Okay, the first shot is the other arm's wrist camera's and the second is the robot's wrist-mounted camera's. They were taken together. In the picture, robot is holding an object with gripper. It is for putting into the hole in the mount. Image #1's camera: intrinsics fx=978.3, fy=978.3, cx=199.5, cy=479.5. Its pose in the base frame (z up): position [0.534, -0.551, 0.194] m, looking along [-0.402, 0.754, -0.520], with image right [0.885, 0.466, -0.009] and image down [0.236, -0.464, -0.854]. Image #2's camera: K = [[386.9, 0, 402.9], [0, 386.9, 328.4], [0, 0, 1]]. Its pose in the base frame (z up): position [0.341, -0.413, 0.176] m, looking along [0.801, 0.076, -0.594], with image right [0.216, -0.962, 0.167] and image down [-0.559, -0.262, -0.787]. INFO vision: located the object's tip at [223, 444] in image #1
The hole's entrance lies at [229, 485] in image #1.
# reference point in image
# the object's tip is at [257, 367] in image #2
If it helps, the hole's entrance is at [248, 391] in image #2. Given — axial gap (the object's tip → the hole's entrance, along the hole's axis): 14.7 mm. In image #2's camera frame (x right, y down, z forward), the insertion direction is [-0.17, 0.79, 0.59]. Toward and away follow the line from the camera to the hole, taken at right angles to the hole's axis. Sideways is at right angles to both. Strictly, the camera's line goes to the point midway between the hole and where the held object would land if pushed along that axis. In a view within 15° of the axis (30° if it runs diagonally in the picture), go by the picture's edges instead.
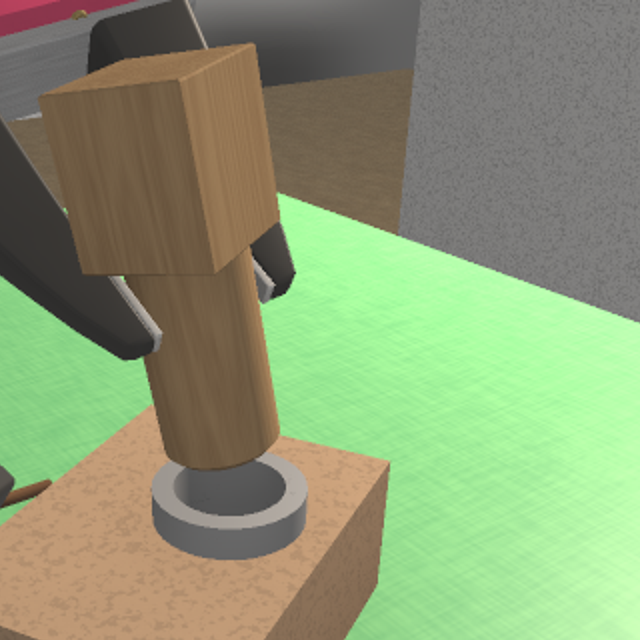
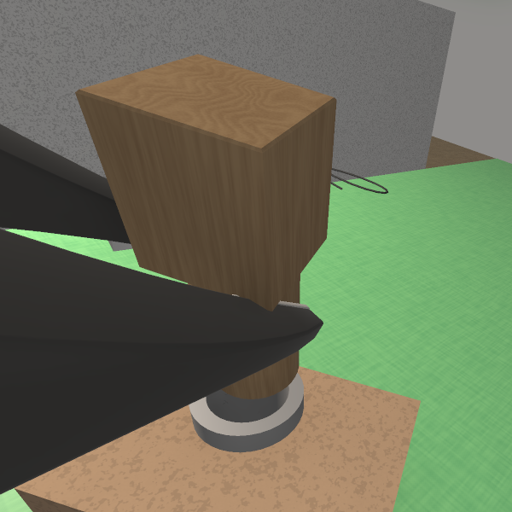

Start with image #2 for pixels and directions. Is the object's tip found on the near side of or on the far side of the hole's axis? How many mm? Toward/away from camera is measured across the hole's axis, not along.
2.1 mm to the near side

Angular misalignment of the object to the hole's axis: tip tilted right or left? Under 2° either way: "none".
none

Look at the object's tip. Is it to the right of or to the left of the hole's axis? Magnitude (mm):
3.6 mm right

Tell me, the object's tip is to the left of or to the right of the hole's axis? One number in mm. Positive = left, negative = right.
-3.6

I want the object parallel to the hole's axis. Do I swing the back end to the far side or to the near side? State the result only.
far side
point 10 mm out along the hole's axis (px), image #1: [229, 452]
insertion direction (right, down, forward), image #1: [0.01, 0.85, 0.52]
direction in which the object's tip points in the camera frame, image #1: [0.18, 0.84, 0.50]
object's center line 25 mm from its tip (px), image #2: [251, 321]
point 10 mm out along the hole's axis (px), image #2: [247, 373]
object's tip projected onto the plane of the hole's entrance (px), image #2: [259, 394]
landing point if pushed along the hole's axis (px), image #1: [223, 492]

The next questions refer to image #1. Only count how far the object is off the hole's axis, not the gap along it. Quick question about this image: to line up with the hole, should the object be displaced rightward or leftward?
It should be displaced rightward.

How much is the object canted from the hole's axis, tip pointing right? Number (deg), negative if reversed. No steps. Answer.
10

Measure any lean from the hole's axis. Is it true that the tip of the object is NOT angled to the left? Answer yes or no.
yes
